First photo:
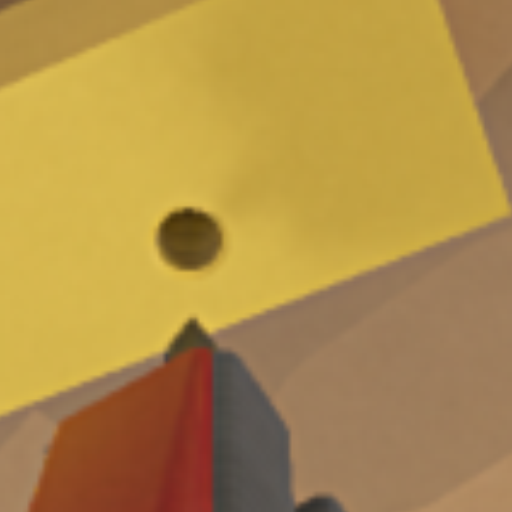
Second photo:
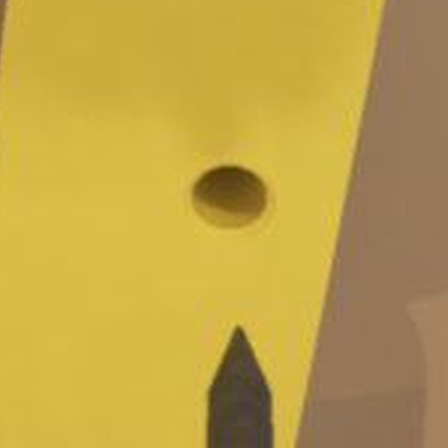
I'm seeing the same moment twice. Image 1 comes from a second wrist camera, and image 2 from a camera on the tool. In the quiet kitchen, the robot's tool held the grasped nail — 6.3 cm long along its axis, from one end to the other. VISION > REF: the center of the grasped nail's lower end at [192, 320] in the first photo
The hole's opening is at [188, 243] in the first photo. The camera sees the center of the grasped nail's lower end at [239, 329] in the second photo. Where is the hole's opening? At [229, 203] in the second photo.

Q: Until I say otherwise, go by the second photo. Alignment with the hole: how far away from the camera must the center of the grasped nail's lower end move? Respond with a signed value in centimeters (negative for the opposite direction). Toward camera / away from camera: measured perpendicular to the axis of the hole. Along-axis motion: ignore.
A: 0.0
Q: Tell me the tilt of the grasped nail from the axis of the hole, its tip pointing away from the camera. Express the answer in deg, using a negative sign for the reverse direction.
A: 0.0
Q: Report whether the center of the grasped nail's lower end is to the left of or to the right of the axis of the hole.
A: right
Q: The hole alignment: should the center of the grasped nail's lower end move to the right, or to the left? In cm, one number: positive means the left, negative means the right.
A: 0.1
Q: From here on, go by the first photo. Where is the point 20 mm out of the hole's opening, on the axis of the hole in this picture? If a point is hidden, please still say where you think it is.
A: [188, 337]
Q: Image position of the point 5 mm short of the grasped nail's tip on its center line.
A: [192, 346]
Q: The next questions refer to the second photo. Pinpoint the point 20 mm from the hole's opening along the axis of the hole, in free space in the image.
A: [230, 372]
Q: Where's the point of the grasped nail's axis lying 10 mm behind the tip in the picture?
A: [239, 427]
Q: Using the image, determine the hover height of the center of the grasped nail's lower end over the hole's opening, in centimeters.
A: 1.5 cm
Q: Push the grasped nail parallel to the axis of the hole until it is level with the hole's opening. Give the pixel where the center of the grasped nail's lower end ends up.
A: [237, 203]
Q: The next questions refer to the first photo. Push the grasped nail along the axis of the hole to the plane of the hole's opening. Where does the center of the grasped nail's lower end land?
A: [192, 249]
